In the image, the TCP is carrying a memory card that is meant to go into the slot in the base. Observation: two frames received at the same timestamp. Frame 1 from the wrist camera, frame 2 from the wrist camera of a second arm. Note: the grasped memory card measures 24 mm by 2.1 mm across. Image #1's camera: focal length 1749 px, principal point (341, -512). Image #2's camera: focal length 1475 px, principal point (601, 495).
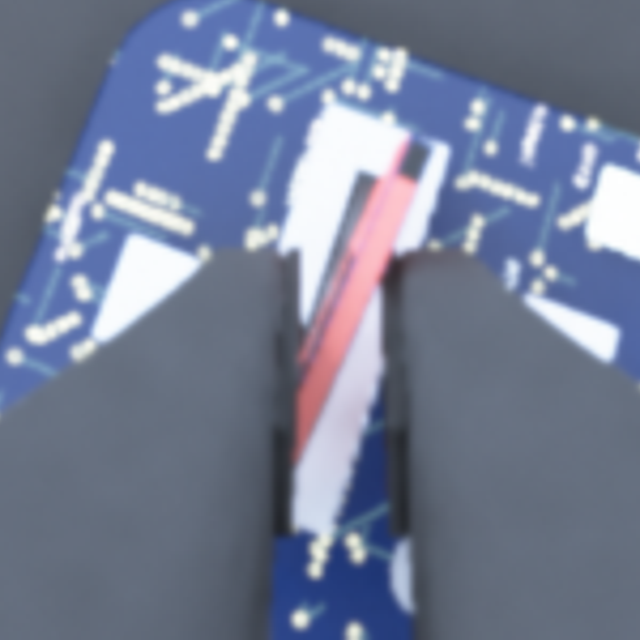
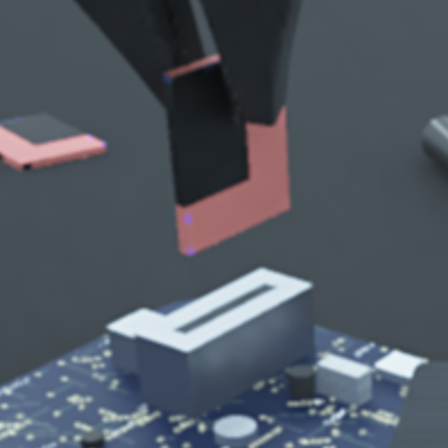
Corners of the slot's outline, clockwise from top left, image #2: (171, 330), (264, 282), (278, 286), (185, 335)
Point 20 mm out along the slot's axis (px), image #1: (316, 299)
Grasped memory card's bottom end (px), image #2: (236, 230)
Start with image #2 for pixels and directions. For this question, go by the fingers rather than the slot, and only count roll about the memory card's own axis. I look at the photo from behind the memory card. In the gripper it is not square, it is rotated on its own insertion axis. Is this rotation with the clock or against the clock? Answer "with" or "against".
with
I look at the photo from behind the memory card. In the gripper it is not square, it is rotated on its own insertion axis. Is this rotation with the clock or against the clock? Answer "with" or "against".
with
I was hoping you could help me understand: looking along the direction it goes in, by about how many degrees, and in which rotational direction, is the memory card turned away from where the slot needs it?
6.1° clockwise
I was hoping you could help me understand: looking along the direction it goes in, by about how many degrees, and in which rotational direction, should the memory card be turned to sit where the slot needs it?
6.1° counterclockwise
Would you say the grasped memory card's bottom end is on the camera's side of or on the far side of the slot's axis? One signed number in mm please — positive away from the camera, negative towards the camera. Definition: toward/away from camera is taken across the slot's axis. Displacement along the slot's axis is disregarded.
0
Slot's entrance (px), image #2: (226, 307)
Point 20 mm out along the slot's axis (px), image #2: (218, 203)
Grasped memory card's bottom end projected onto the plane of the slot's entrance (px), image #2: (242, 306)
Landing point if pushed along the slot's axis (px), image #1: (354, 291)
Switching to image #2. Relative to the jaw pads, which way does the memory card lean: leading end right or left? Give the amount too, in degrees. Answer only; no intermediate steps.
0.0°
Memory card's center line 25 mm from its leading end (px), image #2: (226, 95)
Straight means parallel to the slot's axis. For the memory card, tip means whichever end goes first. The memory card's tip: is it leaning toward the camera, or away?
away
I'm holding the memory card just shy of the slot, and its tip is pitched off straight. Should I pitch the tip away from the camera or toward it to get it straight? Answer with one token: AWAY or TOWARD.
TOWARD
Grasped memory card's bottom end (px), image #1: (348, 283)
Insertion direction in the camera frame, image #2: [-0.06, 0.85, 0.53]
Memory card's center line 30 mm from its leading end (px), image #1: (349, 307)
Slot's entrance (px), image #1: (328, 309)
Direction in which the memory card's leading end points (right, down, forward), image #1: [0.00, 0.37, 0.93]
